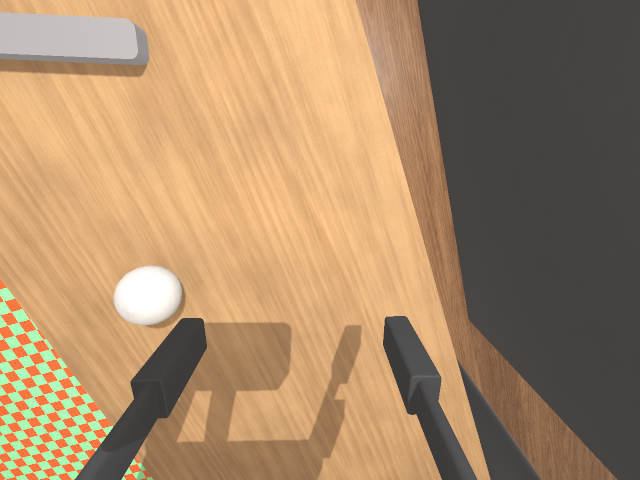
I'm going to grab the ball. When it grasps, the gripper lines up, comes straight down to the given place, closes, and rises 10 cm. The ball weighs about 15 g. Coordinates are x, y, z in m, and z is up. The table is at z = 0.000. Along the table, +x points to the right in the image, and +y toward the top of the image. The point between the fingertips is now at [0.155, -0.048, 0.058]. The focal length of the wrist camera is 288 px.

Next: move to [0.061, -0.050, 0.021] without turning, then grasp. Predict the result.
It's held firmly, and lifts cleanly.
